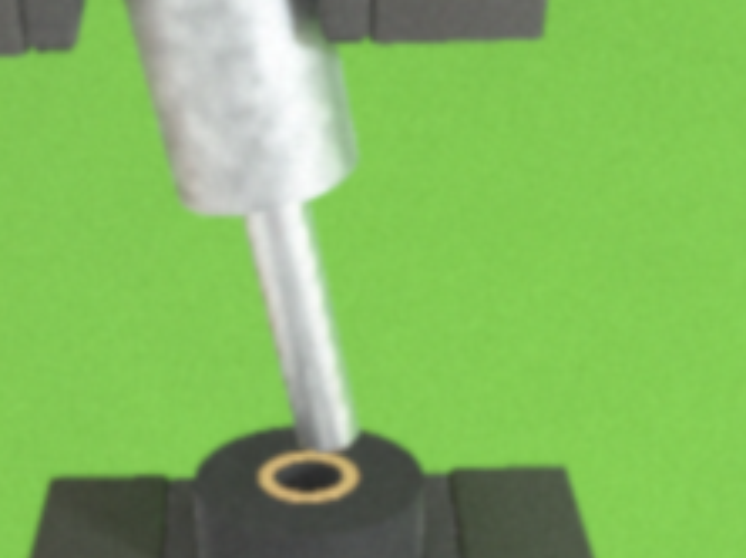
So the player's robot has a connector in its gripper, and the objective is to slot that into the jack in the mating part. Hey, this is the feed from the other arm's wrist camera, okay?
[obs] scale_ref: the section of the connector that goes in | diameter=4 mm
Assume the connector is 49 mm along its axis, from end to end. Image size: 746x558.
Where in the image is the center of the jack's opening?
[308, 476]
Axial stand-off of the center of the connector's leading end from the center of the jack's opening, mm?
3.2 mm
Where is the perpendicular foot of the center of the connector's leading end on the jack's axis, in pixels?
[307, 432]
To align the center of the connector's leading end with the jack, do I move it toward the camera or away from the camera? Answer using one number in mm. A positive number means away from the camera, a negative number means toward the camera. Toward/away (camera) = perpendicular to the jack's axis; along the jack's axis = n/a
1.4
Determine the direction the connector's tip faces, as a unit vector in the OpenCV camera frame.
[0.20, 0.77, 0.60]
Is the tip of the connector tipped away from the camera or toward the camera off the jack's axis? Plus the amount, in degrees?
away, 4°
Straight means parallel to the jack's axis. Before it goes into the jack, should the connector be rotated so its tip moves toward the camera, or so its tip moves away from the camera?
It should be rotated so its tip moves toward the camera.
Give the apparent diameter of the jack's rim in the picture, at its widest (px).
72 px
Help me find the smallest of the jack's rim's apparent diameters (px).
35 px
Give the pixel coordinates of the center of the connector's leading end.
[330, 441]
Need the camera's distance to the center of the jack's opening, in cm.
9.6 cm
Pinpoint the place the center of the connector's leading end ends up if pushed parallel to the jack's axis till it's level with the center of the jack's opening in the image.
[330, 486]
